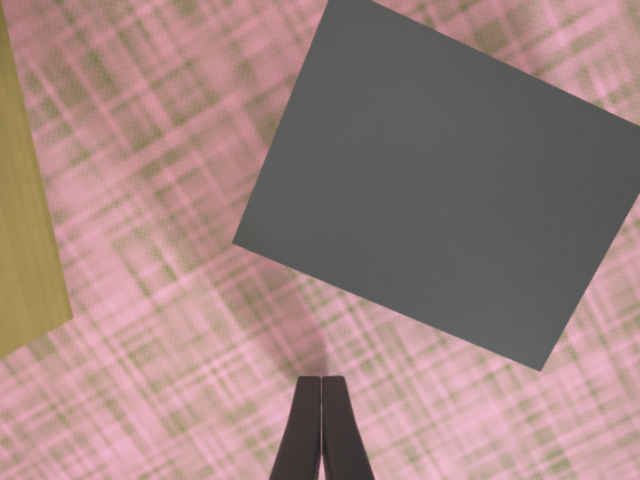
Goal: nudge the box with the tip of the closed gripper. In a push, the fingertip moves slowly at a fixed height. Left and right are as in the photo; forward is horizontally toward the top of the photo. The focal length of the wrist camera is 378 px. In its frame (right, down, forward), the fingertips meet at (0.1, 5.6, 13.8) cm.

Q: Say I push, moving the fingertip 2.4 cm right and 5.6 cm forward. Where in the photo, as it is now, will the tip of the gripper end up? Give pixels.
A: (391, 242)

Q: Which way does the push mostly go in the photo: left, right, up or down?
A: up

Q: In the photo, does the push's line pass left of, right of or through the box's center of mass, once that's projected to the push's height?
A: Through it

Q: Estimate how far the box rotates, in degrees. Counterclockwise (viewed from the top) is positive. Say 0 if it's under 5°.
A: 0

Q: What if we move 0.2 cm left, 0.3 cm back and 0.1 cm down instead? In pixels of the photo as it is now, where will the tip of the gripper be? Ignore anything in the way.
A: (315, 400)
